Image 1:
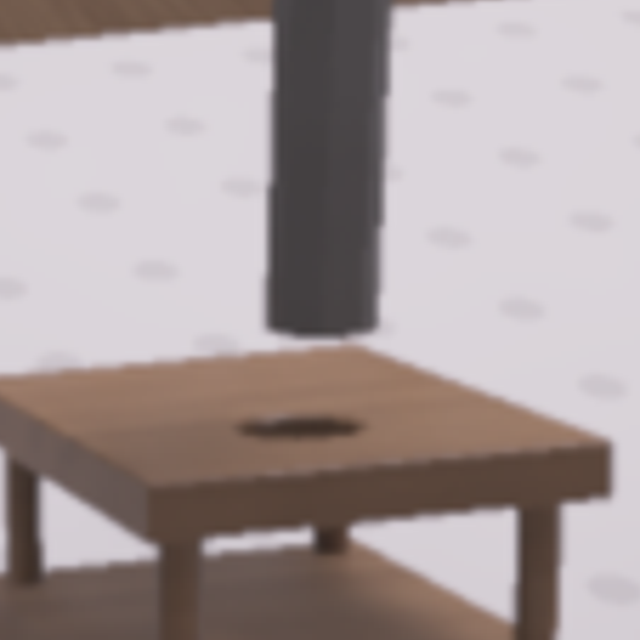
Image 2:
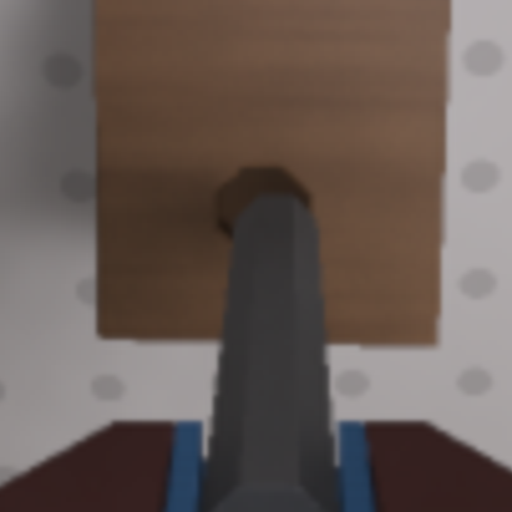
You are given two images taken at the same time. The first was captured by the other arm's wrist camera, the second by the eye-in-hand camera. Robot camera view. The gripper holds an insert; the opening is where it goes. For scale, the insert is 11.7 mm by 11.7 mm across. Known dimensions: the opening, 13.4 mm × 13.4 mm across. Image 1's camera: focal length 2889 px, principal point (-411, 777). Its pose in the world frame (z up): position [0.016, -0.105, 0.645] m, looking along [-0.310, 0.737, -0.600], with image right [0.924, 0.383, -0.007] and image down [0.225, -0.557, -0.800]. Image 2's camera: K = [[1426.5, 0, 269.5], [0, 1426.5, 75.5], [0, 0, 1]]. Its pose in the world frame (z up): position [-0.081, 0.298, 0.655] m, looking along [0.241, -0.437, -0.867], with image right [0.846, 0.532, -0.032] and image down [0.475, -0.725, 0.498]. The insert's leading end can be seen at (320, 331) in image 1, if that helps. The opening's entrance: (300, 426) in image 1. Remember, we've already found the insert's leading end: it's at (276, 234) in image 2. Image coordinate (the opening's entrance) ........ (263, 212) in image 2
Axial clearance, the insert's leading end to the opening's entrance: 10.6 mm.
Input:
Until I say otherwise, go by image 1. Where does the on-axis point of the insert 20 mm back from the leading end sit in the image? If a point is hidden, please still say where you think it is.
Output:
(327, 149)
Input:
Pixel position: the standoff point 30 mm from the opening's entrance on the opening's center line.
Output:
(303, 156)
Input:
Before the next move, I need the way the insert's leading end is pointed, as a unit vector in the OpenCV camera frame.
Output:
[0.04, 0.95, 0.31]
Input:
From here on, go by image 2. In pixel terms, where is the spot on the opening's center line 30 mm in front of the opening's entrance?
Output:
(255, 276)
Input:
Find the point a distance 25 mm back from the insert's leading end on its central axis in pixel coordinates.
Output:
(275, 293)
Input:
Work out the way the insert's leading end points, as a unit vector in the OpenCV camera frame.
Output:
[0.01, -0.19, 0.98]
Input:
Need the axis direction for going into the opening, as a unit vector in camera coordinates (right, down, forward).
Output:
[0.03, -0.18, 0.98]
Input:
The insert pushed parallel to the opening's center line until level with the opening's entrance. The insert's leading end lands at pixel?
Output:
(278, 213)
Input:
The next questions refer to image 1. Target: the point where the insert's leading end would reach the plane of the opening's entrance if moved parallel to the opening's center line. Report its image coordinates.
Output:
(319, 424)
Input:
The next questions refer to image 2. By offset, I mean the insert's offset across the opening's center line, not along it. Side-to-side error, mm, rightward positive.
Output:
2.3 mm
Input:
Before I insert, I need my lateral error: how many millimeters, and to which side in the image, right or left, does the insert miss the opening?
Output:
2.3 mm, right
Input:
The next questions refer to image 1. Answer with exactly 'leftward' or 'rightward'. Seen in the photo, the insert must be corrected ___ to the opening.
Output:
leftward
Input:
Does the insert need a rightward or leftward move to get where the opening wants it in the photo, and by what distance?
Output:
Leftward, 2.1 mm
